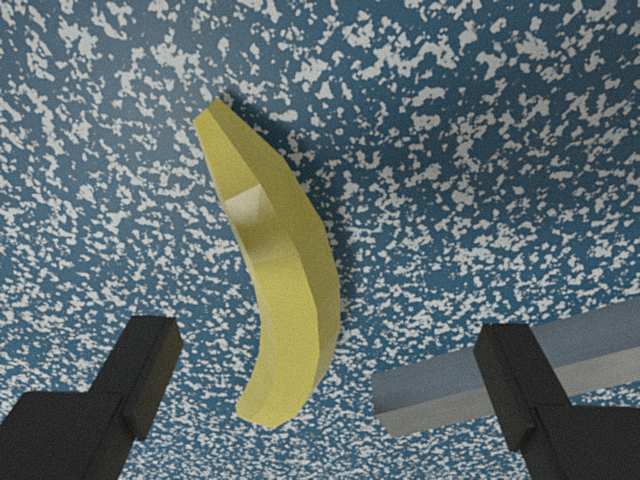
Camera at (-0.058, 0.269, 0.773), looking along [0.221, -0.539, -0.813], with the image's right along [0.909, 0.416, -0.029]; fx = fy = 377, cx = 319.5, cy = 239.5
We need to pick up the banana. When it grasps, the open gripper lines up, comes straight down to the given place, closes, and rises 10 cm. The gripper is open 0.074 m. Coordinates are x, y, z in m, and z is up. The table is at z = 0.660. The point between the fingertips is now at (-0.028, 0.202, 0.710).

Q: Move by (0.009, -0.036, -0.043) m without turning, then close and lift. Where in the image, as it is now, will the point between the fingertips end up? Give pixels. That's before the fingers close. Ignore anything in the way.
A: (310, 310)

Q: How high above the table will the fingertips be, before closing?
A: 0.007 m

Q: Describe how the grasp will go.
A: It's held firmly, and lifts cleanly.

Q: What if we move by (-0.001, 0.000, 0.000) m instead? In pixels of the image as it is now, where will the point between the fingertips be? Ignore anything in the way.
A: (324, 332)
